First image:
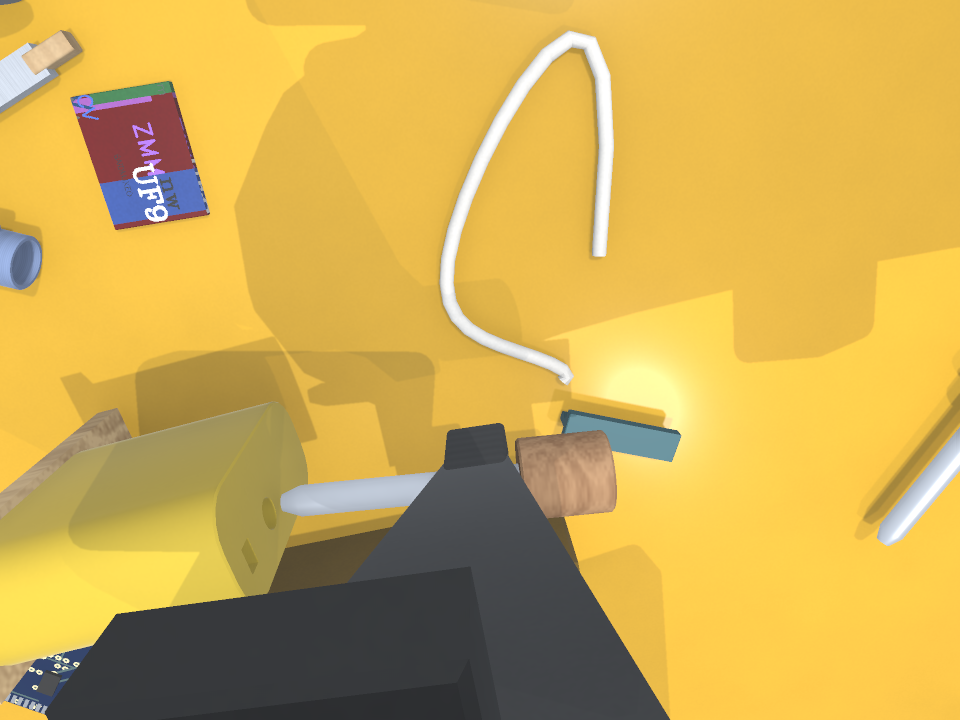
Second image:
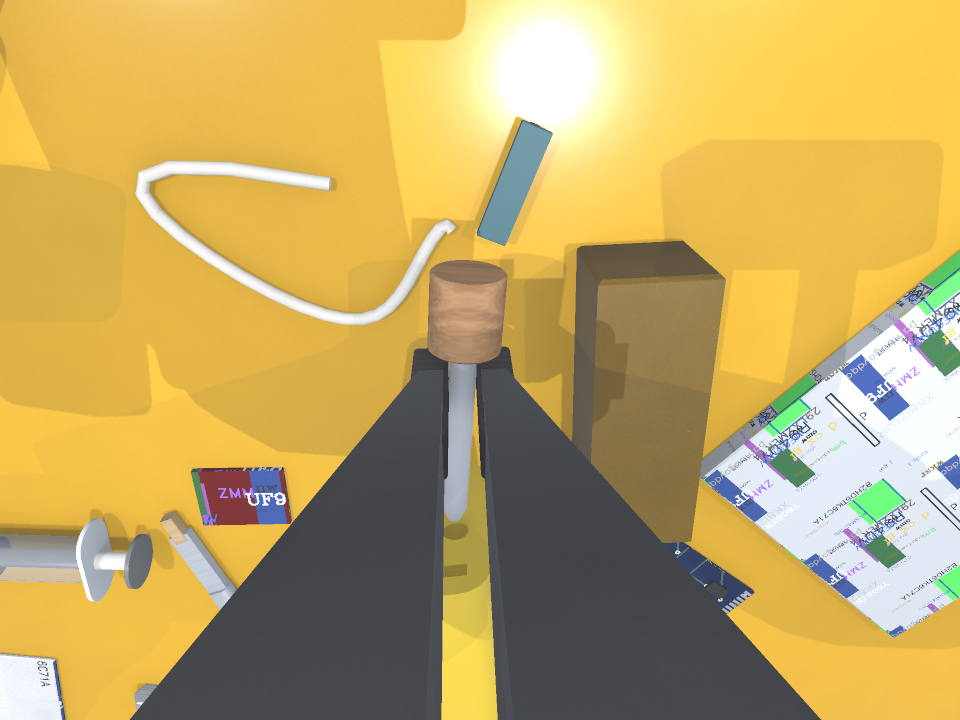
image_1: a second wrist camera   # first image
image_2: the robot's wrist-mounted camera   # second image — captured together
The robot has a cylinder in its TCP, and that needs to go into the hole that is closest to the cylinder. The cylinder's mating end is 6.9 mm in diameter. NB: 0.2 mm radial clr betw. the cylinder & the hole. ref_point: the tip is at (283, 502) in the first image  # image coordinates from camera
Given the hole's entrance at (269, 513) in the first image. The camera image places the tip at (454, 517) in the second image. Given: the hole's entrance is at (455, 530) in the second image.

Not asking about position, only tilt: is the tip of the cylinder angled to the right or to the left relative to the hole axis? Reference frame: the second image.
left

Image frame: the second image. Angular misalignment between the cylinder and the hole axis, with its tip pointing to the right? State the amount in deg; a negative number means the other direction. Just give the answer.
-9.2

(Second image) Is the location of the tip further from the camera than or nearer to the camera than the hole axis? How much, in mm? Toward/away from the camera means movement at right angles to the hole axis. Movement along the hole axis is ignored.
3.1 mm further

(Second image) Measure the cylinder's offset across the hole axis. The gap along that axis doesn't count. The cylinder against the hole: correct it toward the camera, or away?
toward the camera

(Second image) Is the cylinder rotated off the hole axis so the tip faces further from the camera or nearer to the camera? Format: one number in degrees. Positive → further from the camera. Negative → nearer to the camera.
1.4
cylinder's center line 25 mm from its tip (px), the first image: (394, 491)
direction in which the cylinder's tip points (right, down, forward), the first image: [-1.00, 0.10, -0.01]
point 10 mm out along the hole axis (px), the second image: (451, 502)
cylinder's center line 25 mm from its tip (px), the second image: (458, 443)
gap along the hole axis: 2.4 mm
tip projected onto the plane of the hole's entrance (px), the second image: (455, 523)
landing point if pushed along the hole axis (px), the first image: (272, 505)
